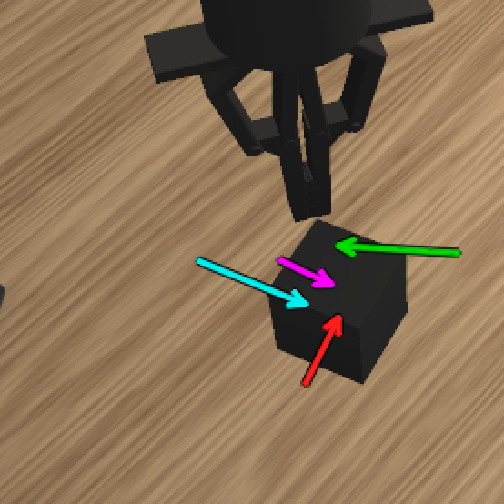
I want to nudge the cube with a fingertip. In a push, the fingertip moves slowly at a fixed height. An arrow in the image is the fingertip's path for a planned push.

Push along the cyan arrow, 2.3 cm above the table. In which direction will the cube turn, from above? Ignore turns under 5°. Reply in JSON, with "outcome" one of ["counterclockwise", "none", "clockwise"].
{"outcome": "counterclockwise"}
